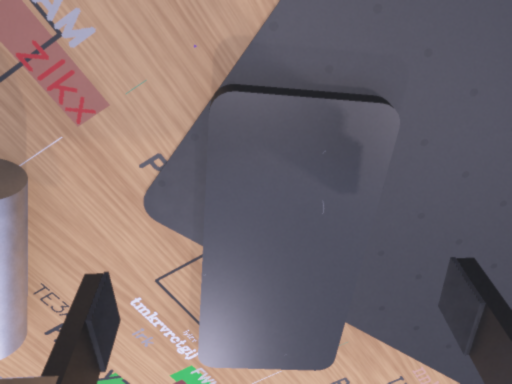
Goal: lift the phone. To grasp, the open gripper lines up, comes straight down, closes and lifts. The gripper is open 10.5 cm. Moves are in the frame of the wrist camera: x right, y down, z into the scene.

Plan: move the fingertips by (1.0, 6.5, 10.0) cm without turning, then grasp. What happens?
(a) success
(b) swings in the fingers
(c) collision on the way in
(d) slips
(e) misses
d

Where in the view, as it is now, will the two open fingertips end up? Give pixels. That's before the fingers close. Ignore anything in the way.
(192, 374) and (385, 365)

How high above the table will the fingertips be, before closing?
0.4 cm
